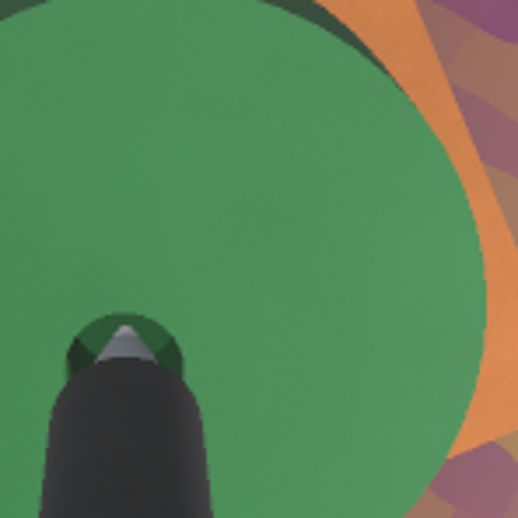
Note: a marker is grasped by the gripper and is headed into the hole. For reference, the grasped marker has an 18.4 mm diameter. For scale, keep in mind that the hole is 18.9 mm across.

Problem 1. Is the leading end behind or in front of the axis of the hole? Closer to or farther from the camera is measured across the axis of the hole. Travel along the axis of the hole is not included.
in front

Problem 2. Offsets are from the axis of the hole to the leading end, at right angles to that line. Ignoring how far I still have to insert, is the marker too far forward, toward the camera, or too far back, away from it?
It's too far forward.

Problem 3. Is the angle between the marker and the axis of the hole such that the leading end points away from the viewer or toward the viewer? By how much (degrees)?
0°

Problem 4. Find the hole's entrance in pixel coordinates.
(124, 370)

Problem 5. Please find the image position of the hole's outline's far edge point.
(124, 428)

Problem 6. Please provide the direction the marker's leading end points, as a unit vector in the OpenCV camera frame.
[0.00, -0.22, 0.97]

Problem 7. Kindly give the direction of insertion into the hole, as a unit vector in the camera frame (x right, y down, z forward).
[0.00, -0.22, 0.97]

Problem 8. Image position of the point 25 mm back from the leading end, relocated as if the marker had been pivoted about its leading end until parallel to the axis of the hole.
(125, 386)

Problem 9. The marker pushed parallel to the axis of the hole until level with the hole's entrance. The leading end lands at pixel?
(125, 269)
